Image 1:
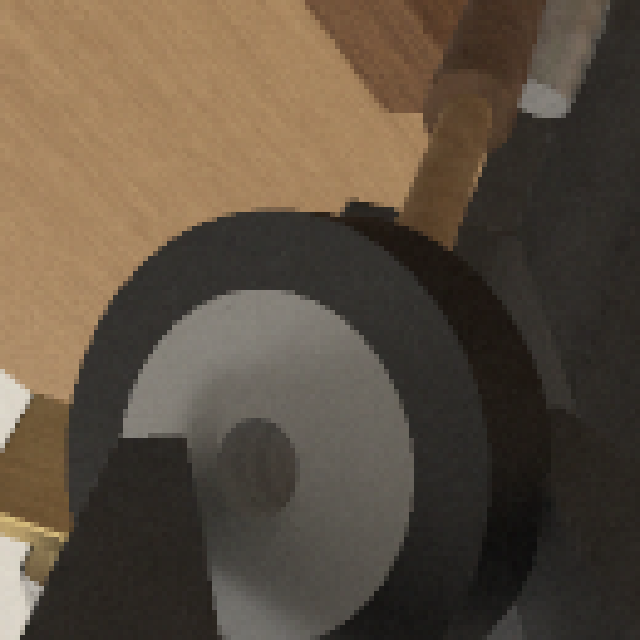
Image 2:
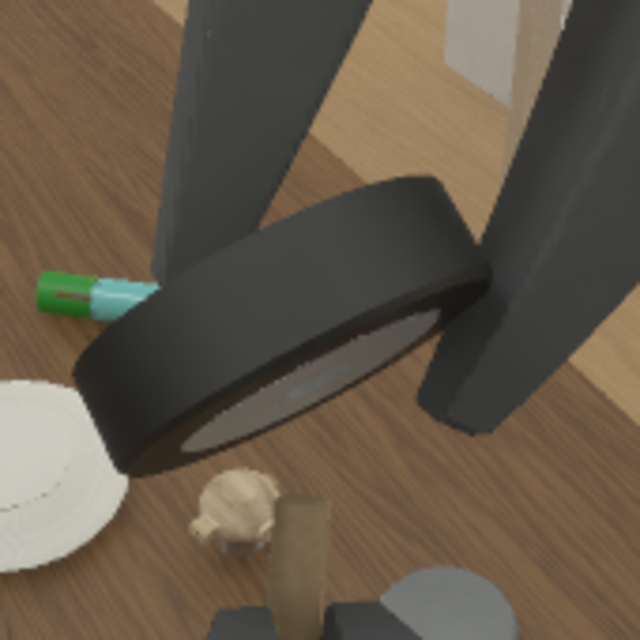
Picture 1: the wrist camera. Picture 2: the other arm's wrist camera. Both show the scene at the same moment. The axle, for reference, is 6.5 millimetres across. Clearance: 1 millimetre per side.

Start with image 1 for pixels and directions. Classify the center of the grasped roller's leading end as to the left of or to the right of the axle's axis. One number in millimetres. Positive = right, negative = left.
0.0

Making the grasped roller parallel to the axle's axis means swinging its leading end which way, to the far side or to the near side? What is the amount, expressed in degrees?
near side, 17°

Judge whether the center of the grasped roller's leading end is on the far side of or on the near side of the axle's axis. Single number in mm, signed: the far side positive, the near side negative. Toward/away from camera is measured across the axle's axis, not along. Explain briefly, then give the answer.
Image 1: leading end at (334, 457), axle at (396, 304)
Image 2: leading end at (312, 385), axle at (302, 498)
Let g be the gap along the axis, d the offset away from image 1's camera, and s the offset to the right in image 1
s ≈ 0.0 mm
In image 1 it looks 14.8 mm out along the axis: 0.5 g + 0.87 d = 14.8
In image 2 it looks 11.7 mm out along the axis: 0.98 g - 0.22 d + 0.01 s = 11.7
Solving: g = 14.0 mm, d = 9.0 mm
Final answer: 9.0

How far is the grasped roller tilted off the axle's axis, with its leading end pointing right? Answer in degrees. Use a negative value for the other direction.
29
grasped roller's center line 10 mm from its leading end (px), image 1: (266, 467)
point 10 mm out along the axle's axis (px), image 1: (376, 356)
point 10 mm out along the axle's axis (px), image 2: (307, 411)
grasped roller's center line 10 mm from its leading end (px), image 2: (268, 302)
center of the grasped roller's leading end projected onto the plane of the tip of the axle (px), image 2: (304, 517)
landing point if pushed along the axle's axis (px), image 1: (366, 379)

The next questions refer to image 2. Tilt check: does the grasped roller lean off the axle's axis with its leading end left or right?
right
